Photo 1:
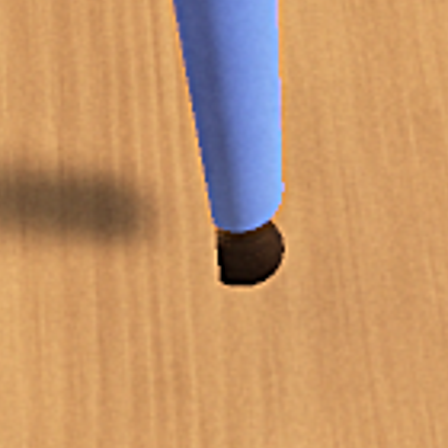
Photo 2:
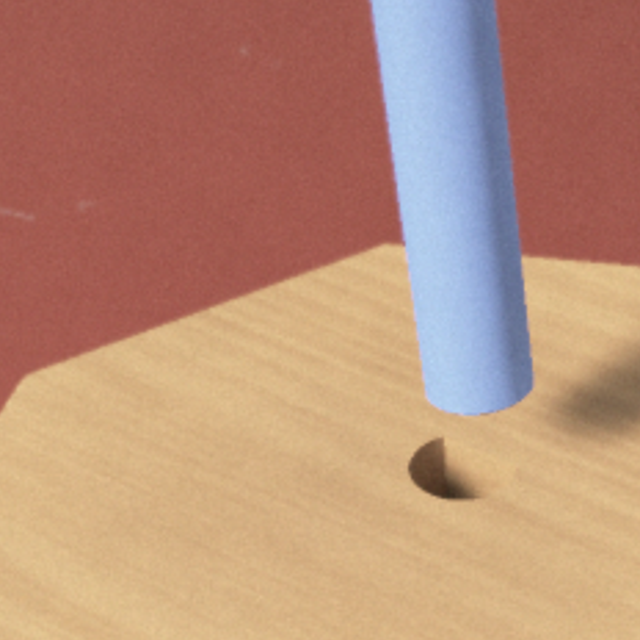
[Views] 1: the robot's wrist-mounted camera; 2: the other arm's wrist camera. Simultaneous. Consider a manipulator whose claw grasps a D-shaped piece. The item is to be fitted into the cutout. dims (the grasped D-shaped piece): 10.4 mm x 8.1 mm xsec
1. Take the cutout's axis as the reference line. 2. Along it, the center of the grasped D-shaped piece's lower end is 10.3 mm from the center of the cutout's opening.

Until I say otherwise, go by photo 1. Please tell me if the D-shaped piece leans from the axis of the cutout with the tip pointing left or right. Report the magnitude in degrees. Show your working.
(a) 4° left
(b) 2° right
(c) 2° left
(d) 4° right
Tip at (238, 190)
30 mm back along its center line: (225, 77)
If it were straight, that would be at (235, 39)
The difference has a component of 10.9 px left
At about 10.37 px/mm, that's 10.9 / 10.37 = 1.1 mm
Its upper end leans asin(1.1 / 30) = 2° that way, so its tip points right
Answer: b
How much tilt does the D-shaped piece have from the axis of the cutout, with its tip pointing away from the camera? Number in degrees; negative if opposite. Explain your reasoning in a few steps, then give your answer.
If it were straight, the D-shaped piece would be seen about 29° from end-on
It's seen about 21° from end-on
Its upper end leans 29 - 21 = 8° closer to the camera, so its tip points farther from the camera
Answer: 8
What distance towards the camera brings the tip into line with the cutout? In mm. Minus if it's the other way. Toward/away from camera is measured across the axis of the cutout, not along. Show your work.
Photo 1: tip at (238, 190), cutout at (241, 248)
Photo 2: tip at (480, 388), cutout at (462, 466)
Let g be the gap along the axis, d the offset away from photo 1's camera, and s the offset to the right in photo 1
s ≈ -0.2 mm
In photo 1 it looks 6.7 mm out along the axis: 0.45 g + 0.89 d = 6.7
In photo 2 it looks 7.3 mm out along the axis: 0.79 g - 0.4 d - 0.47 s = 7.3
Solving: g = 10.3 mm, d = 2.3 mm
Answer: 2.3
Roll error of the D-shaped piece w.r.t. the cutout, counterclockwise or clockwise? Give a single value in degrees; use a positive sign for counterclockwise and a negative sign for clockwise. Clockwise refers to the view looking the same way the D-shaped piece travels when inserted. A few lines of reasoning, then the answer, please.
Across its tip, its midline runs from (204, 191) to (273, 190)
Matched to the cutout, that would run from (204, 194) to (272, 187)
So it's rolled about 5° clockwise
Answer: -5
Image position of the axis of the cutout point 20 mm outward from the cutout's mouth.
(240, 167)
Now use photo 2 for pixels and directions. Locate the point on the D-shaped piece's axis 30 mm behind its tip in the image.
(443, 86)
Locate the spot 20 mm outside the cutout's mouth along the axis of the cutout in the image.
(456, 295)
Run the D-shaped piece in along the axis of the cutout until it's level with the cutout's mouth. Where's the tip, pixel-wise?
(482, 474)
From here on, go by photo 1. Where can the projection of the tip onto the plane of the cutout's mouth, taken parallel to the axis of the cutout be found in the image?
(239, 231)
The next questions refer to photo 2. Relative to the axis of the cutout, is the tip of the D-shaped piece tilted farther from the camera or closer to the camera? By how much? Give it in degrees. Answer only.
Closer, 7°
